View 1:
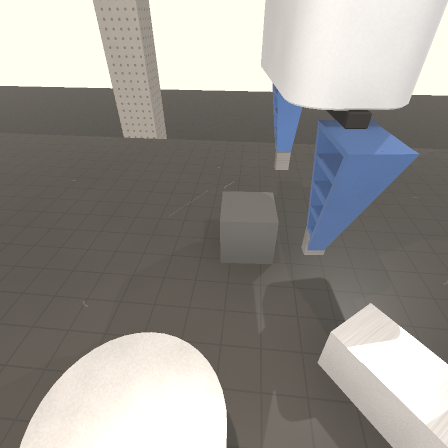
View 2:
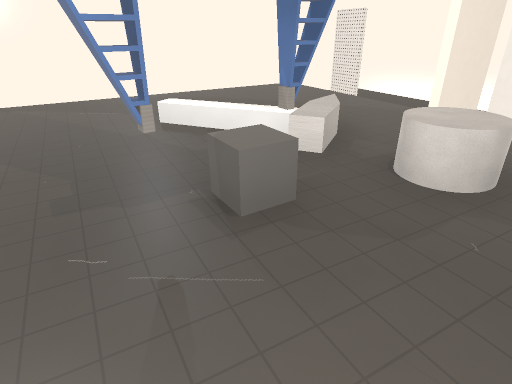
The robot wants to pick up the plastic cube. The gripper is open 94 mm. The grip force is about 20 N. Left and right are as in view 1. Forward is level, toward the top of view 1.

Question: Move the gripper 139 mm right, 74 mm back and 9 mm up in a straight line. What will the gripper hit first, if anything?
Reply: Nothing
